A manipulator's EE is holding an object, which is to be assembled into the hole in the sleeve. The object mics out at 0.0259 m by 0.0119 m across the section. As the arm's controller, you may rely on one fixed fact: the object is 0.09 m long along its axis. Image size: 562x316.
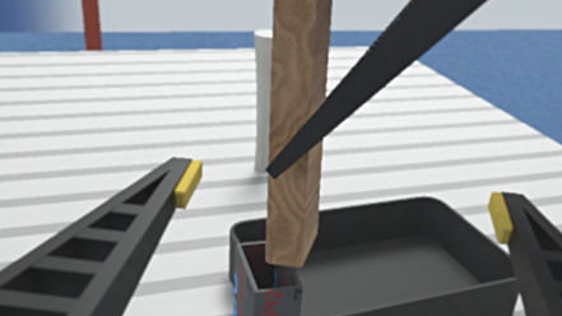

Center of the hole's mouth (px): (267, 264)
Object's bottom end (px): (292, 249)
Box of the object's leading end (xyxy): [269, 233, 313, 267]
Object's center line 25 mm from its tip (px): (295, 180)
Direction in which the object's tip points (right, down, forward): [-0.05, 0.91, 0.40]
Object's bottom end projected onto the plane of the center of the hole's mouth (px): (291, 267)
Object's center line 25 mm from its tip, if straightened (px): (298, 183)

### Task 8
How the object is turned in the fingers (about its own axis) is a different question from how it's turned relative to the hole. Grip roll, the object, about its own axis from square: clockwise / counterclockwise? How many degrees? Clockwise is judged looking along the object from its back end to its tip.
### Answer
0°

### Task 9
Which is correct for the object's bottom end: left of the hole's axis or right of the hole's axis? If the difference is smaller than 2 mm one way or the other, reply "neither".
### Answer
Right

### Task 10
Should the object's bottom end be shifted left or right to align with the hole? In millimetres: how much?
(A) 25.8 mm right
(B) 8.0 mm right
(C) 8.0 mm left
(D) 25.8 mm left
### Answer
C

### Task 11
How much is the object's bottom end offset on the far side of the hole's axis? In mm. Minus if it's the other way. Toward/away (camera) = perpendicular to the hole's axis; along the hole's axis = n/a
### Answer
-0.8

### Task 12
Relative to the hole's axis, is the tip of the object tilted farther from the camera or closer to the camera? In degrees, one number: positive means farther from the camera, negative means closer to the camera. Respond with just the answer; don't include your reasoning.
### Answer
-6

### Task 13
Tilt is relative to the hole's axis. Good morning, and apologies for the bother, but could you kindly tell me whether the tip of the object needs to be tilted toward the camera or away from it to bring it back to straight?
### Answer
Away

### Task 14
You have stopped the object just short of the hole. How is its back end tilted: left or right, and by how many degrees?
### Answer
Left, 2°

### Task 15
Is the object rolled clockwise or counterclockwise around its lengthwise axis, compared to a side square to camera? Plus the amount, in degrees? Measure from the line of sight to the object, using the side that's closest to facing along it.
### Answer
11° clockwise

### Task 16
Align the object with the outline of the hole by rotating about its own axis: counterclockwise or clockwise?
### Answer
Counterclockwise

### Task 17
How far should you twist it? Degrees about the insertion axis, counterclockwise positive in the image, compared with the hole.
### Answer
+29
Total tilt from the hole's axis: 6°
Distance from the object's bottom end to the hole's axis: 8.0 mm
